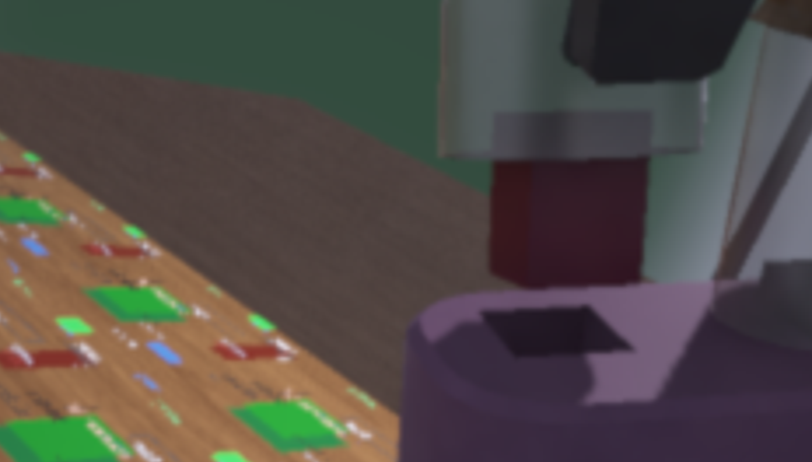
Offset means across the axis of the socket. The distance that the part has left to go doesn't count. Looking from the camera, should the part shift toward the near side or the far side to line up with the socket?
Near side

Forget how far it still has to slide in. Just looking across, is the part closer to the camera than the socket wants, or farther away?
farther away

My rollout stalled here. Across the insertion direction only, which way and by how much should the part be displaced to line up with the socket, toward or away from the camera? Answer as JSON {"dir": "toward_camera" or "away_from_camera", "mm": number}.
{"dir": "toward_camera", "mm": 3}

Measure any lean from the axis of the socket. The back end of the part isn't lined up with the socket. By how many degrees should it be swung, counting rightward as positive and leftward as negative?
+5°

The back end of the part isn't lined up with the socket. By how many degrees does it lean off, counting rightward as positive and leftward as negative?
-5°

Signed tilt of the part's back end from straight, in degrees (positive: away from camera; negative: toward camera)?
+12°

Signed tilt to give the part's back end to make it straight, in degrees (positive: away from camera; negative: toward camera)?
-12°

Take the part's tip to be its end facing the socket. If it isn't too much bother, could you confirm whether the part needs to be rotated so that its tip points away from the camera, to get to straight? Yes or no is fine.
Yes
